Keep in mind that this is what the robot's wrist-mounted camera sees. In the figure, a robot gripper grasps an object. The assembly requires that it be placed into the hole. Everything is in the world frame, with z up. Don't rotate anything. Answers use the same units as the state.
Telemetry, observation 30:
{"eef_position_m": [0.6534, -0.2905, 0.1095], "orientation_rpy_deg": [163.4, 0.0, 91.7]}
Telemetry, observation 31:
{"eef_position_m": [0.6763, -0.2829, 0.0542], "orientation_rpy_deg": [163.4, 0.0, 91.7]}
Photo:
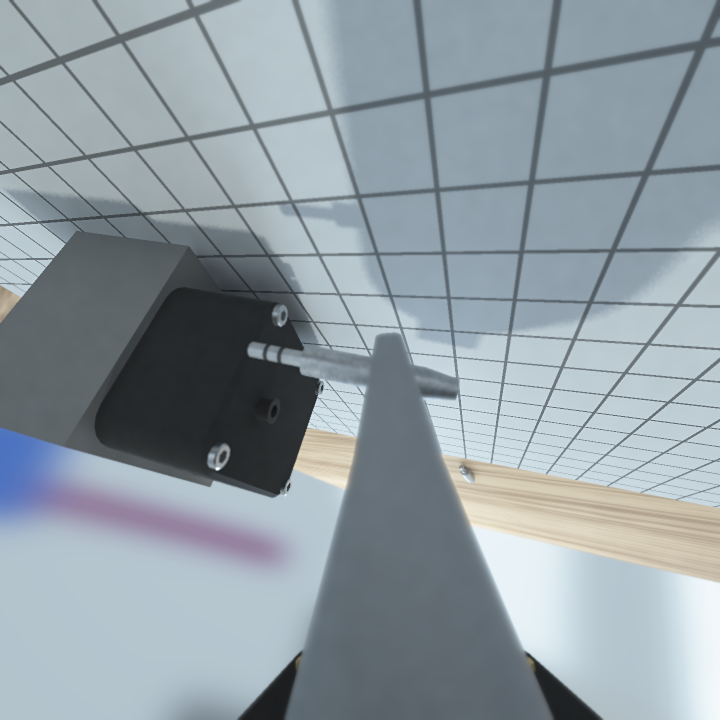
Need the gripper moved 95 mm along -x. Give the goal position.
[0.5813, -0.2829, 0.0542]
